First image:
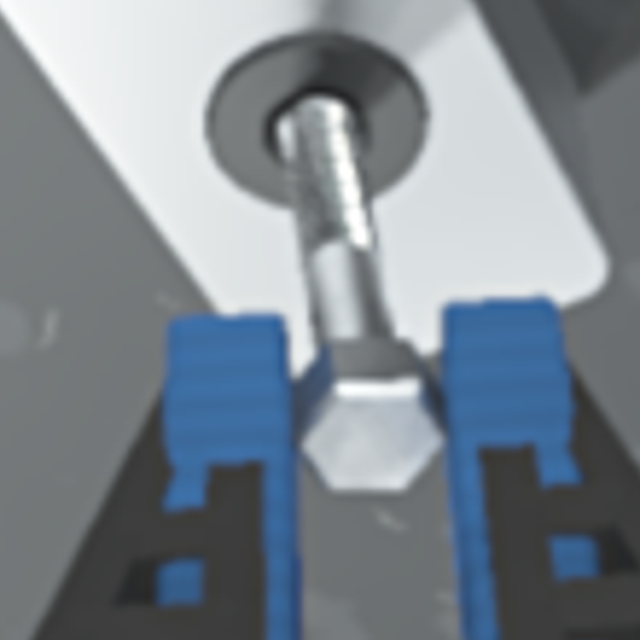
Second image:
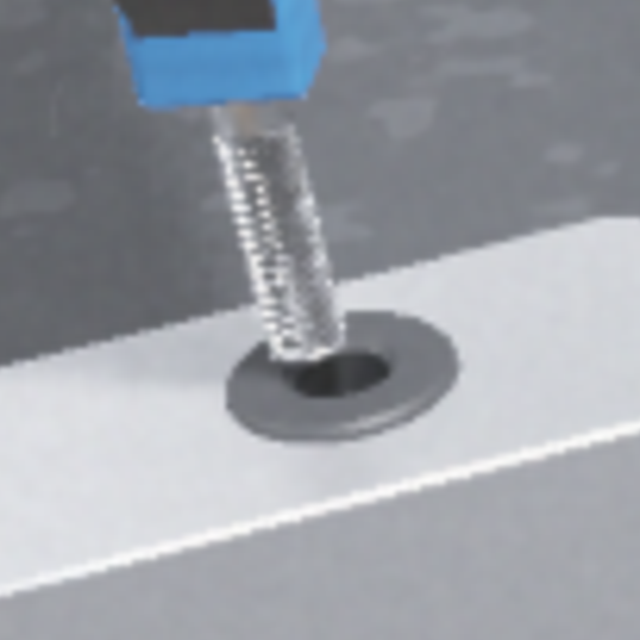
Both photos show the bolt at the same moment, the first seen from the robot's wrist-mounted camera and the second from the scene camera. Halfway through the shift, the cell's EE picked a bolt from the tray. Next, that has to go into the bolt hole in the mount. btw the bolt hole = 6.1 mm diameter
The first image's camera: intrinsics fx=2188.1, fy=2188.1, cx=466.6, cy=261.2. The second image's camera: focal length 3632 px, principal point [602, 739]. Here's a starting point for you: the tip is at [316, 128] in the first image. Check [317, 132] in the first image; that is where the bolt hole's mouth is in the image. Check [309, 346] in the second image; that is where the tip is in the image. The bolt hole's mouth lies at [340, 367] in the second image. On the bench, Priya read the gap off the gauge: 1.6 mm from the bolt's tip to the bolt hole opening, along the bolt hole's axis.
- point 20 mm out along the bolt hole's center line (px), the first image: [325, 345]
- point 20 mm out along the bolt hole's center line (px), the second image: [281, 81]
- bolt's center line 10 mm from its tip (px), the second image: [272, 201]
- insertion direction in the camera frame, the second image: [0.13, 0.80, 0.59]
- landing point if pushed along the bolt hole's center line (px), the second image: [314, 368]
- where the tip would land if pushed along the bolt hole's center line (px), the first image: [316, 112]
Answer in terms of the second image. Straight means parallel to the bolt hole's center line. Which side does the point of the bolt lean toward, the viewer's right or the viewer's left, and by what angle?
The viewer's right, 2°
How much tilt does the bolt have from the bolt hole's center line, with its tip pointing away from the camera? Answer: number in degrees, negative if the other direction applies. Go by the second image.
-6
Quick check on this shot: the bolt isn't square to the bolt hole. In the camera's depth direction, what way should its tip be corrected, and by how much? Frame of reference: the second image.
Away from the camera, 6°
